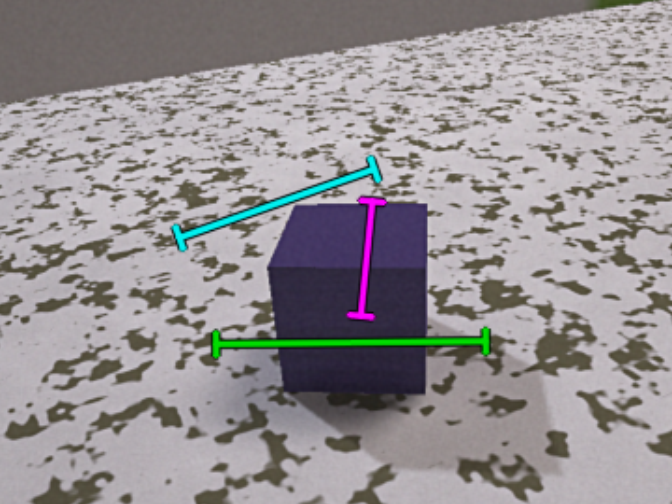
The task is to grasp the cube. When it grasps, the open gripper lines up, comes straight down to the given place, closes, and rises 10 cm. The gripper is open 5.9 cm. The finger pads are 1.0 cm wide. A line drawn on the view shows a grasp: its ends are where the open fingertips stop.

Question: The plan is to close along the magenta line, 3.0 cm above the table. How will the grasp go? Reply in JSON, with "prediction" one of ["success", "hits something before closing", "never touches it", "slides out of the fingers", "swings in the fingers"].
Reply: {"prediction": "success"}
